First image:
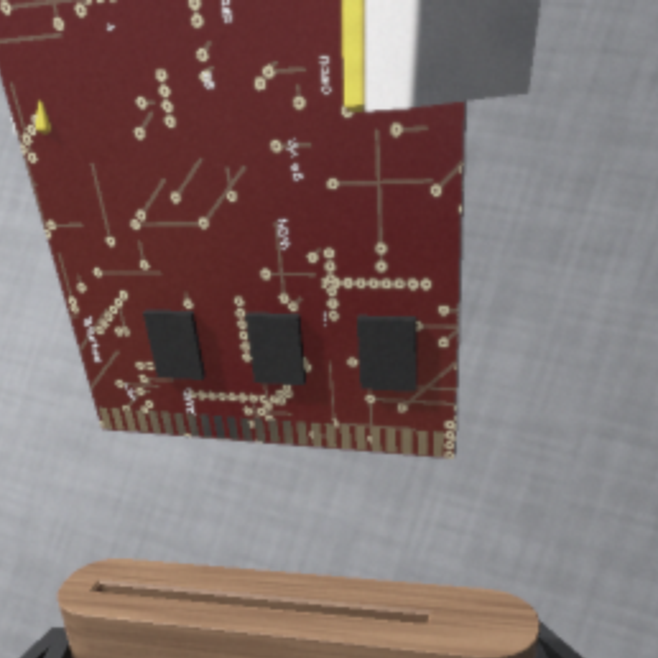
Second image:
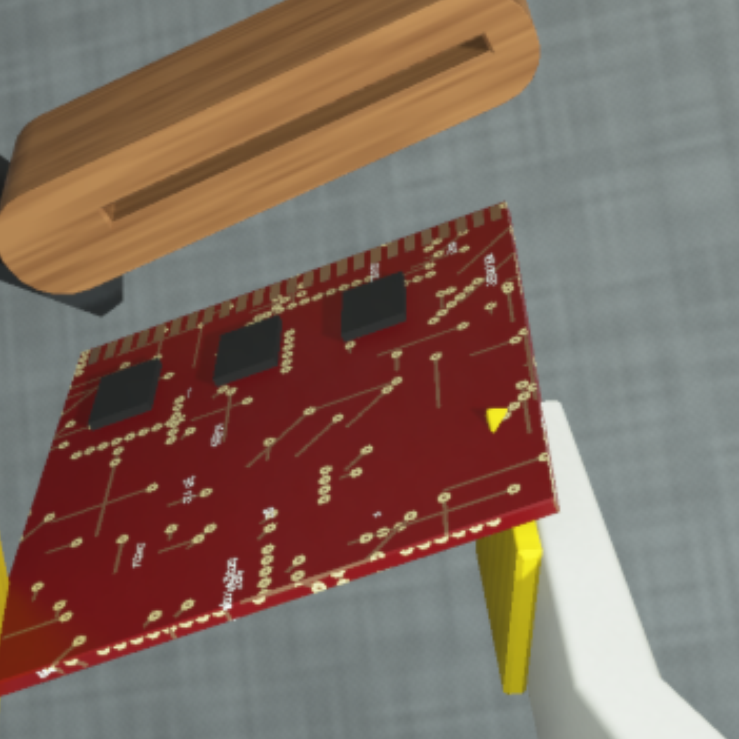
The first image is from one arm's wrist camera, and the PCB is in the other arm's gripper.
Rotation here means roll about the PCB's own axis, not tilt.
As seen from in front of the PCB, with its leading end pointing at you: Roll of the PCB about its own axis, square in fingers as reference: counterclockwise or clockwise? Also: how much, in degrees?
21.3° clockwise
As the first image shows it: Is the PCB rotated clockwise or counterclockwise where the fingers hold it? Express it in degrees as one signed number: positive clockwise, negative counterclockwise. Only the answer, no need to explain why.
-21.3
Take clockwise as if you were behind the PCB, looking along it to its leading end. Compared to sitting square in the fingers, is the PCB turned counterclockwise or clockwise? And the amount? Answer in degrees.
21.3° counterclockwise
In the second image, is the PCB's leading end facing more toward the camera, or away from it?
Away
